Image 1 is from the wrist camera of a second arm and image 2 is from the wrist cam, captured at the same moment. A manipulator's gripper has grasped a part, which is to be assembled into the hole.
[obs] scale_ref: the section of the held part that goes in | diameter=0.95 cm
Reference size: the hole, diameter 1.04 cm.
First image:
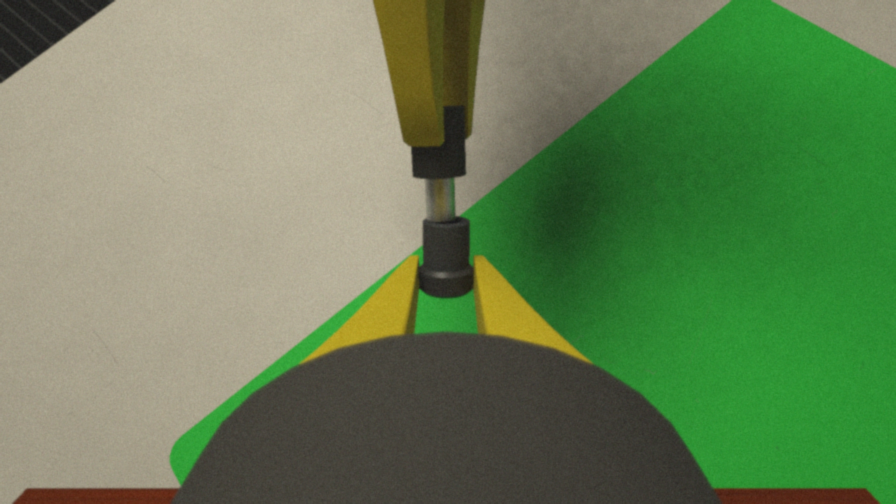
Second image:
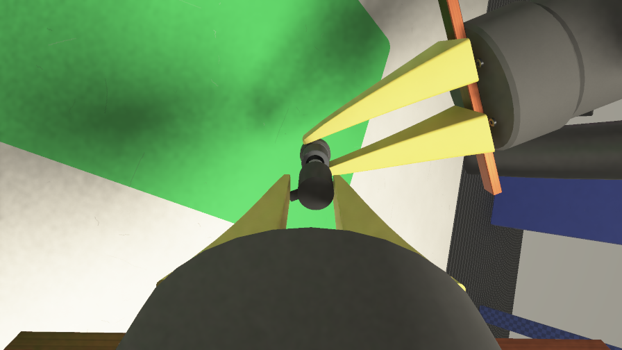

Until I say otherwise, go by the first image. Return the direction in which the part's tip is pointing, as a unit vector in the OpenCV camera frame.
[0.04, 0.96, 0.29]
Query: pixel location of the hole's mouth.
(446, 220)
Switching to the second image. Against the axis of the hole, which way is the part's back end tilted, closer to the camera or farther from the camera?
farther
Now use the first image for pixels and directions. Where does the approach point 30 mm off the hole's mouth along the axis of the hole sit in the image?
(446, 124)
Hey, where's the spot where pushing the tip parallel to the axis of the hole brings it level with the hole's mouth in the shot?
(441, 219)
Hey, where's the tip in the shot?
(441, 218)
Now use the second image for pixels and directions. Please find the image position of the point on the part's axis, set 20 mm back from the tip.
(315, 181)
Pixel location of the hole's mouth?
(315, 163)
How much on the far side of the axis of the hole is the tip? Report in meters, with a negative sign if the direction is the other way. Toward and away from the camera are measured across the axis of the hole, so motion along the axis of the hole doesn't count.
0.0017
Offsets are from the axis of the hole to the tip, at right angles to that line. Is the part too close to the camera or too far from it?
Too far
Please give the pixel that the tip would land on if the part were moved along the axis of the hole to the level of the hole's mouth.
(315, 166)
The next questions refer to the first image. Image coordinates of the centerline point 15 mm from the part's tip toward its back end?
(439, 172)
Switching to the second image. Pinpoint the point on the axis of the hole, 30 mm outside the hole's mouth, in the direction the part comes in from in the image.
(315, 183)
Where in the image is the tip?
(315, 167)
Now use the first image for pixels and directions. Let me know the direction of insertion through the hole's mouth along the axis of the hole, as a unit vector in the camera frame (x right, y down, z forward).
[0.00, 0.95, 0.30]
